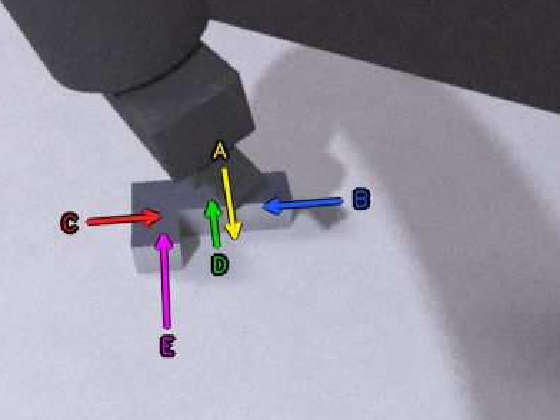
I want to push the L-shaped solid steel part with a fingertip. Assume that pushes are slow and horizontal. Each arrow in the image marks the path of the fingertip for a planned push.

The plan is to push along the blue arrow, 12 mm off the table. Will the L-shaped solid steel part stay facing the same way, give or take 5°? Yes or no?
Yes

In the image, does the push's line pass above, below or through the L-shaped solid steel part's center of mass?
Through it

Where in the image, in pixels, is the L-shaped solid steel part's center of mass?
(200, 213)

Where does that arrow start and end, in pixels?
From (340, 200) to (266, 206)
